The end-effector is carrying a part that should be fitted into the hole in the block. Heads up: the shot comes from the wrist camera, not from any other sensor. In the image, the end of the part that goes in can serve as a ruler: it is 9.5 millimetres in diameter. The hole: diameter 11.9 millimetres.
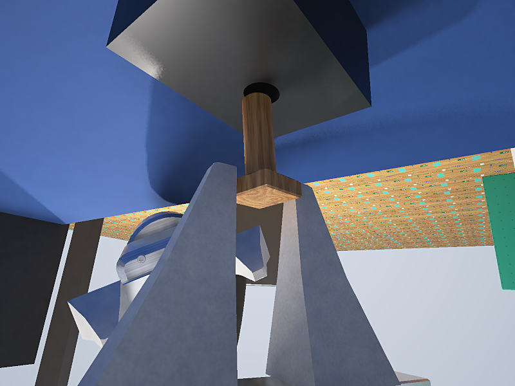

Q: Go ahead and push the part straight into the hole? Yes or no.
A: No. Tilt the part's tail end 7 deg to the left, pivoting on its tip. Move the part 2 mm to the right. Then guide it straight in.

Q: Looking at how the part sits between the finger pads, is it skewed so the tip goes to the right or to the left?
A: Left

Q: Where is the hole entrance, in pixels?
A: (261, 94)

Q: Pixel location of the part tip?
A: (256, 99)

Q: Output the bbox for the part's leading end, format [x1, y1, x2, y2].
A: [244, 92, 268, 106]

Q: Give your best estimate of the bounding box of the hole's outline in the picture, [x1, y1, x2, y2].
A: [243, 82, 279, 104]

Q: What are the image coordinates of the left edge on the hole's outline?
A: (243, 92)

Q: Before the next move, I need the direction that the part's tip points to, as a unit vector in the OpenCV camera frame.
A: [-0.06, -0.95, 0.30]

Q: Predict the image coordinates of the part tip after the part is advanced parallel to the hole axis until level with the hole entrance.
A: (256, 94)

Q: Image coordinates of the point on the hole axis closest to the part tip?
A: (261, 99)
